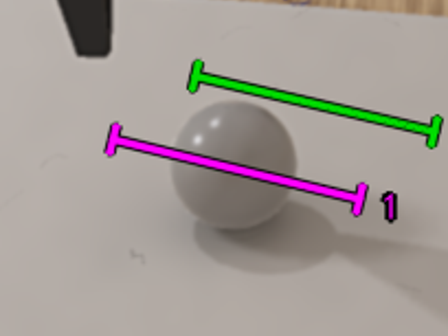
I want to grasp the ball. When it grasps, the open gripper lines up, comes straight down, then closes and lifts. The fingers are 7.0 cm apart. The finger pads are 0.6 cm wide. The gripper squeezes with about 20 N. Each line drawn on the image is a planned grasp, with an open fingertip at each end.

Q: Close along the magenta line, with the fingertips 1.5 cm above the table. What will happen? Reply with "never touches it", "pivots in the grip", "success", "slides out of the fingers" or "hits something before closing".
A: success
